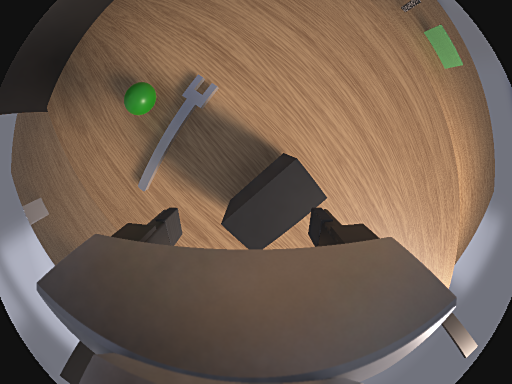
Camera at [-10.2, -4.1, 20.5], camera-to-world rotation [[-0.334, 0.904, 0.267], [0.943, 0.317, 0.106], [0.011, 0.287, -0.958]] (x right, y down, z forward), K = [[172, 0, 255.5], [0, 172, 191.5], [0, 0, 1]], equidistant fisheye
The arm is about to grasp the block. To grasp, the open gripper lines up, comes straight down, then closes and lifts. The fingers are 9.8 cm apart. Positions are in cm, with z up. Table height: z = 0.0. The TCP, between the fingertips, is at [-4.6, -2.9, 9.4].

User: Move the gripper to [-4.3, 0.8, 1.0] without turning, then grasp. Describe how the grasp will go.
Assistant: A finger hits the block on the way in.
